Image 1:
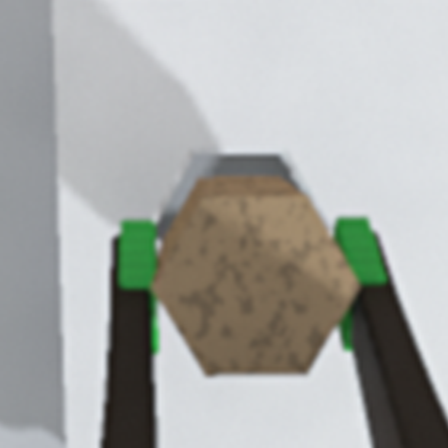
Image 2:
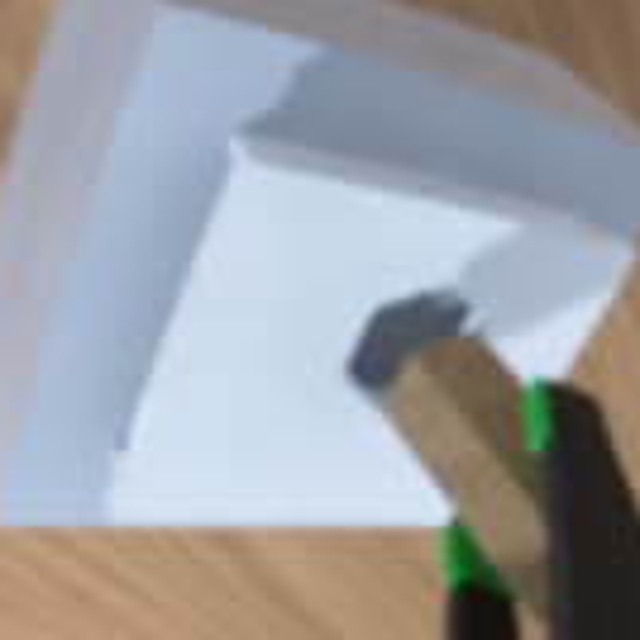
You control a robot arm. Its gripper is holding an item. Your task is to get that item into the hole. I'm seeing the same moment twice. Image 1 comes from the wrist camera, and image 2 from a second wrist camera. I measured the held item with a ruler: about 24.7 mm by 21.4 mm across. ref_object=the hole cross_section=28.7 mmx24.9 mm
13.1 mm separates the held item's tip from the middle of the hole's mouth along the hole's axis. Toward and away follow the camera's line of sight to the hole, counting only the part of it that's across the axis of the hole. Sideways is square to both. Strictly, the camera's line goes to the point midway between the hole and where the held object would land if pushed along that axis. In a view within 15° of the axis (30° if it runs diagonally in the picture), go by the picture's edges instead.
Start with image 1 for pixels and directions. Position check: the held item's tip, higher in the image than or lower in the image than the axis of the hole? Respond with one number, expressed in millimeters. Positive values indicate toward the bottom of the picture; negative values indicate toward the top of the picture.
1.4
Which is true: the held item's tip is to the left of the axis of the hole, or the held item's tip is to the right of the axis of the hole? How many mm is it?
Left, 1.2 mm
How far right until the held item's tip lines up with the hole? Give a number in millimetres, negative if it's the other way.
1.2
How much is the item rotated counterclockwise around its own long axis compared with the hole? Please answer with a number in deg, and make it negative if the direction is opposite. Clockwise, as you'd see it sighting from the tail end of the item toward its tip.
0
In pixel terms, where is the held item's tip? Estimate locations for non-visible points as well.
[238, 245]
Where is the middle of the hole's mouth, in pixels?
[239, 229]
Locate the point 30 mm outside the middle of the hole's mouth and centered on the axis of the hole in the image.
[256, 247]
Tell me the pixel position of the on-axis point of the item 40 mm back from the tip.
[251, 277]
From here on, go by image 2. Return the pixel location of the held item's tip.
[445, 388]
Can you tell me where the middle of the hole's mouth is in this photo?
[416, 350]
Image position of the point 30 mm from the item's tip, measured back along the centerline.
[534, 497]
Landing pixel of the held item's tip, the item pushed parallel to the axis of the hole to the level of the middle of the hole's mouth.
[413, 344]
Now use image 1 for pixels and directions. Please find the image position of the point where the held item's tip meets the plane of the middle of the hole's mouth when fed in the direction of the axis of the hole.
[232, 238]
